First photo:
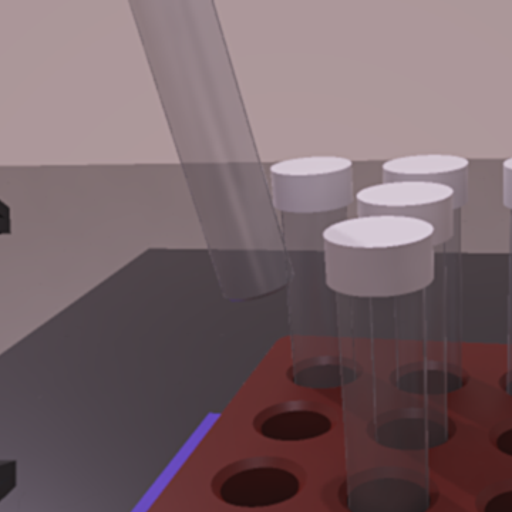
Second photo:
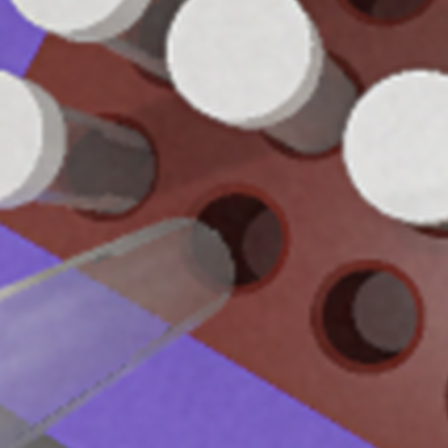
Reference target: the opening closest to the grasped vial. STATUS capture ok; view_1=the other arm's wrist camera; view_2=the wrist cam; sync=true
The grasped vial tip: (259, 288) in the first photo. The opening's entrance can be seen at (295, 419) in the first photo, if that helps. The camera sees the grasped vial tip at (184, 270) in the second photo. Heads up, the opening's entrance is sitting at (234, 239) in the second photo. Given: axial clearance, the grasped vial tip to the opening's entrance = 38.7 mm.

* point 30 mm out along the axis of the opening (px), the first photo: (287, 316)
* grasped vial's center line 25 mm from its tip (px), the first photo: (230, 193)
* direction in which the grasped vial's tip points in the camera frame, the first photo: [0.27, 0.90, 0.34]
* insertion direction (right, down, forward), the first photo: [0.07, 0.92, 0.38]
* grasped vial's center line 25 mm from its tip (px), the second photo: (129, 300)
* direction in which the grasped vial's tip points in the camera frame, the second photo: [0.29, -0.33, 0.90]
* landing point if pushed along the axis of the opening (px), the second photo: (236, 271)
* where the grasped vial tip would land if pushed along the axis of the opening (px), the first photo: (272, 424)
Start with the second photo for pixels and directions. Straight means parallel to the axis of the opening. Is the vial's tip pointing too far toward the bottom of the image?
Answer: No
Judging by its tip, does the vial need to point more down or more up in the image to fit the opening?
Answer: down
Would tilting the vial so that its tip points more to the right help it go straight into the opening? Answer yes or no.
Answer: no
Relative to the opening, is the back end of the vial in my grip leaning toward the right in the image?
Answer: No
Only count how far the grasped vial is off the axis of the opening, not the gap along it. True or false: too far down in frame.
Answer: True
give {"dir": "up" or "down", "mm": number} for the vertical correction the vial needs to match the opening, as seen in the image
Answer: {"dir": "up", "mm": 6.5}
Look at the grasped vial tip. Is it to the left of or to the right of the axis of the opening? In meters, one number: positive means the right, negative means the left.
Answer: 0.0005
